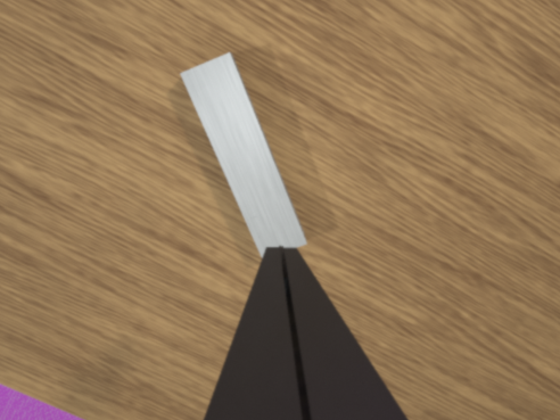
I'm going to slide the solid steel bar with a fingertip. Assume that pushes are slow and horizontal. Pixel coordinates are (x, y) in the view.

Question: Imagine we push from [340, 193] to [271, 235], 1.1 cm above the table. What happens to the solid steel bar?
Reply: It slides, and turns clockwise by about 20° (seen from above).
